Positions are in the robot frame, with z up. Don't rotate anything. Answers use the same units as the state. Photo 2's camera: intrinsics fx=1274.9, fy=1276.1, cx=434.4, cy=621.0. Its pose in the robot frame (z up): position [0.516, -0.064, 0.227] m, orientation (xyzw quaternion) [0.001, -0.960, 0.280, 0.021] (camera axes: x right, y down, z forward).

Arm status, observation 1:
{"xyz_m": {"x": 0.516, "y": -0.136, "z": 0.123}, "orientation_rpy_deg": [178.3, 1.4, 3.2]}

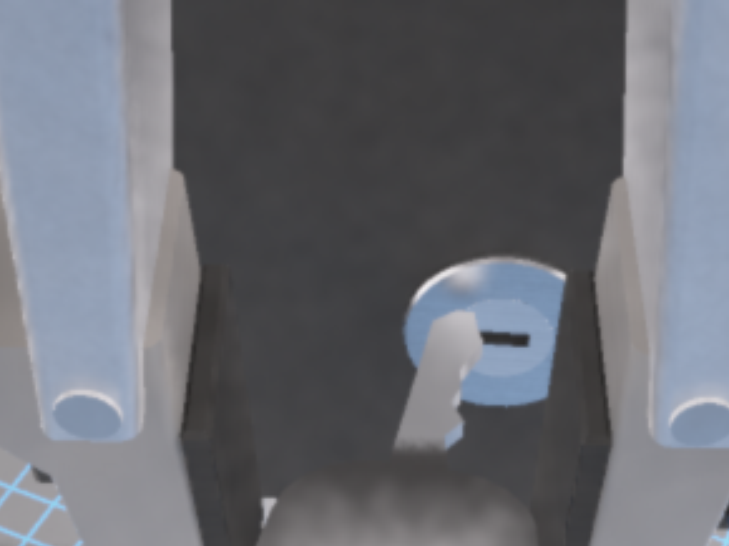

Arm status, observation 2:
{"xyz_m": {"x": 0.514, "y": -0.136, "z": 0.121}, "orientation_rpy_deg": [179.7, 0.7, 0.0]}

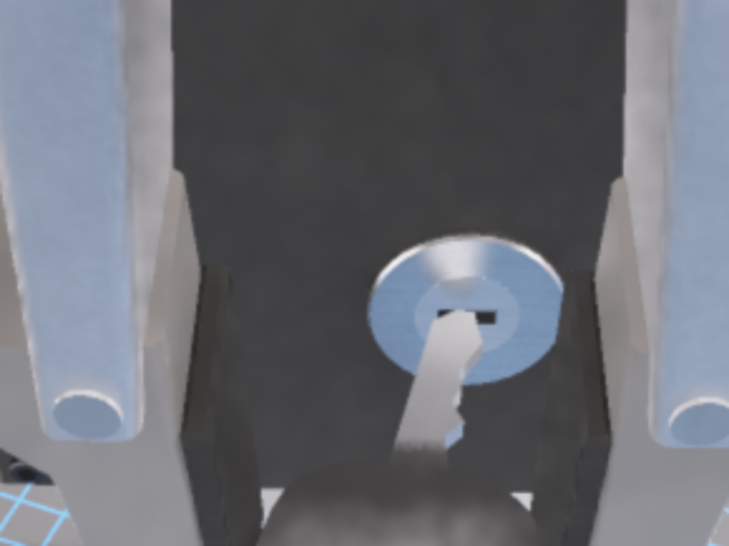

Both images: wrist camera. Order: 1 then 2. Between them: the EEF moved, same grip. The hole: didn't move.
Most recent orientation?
[179.7, 0.7, 0.0]
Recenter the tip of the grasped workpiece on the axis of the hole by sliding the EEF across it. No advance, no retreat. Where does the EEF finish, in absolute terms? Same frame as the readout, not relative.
{"x": 0.514, "y": -0.136, "z": 0.119}
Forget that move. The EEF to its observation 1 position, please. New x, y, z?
{"x": 0.516, "y": -0.136, "z": 0.123}
